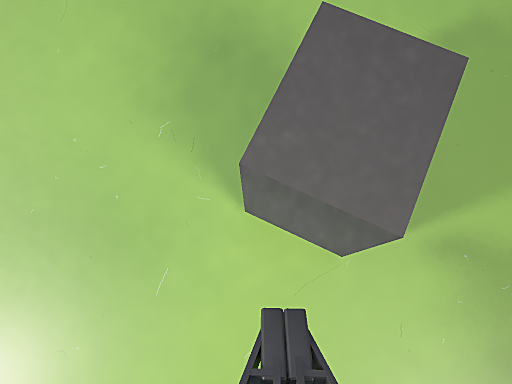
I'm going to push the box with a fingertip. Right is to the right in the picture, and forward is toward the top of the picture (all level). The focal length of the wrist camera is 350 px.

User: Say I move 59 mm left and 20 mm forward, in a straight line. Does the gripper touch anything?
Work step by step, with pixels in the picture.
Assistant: Path of the gripper's tip: (282, 316) to (116, 256)
Height above the table: 67 mm to 67 mm
Nothing is in the way.
Answer: No.

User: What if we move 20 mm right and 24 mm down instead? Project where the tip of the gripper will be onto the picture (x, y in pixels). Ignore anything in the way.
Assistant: (326, 311)

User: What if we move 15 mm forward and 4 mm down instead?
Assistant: (281, 270)

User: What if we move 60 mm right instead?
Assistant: (459, 316)

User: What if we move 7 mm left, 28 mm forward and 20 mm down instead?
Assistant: (261, 240)

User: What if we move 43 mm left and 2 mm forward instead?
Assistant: (155, 311)

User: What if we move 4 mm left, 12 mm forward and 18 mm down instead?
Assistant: (267, 281)
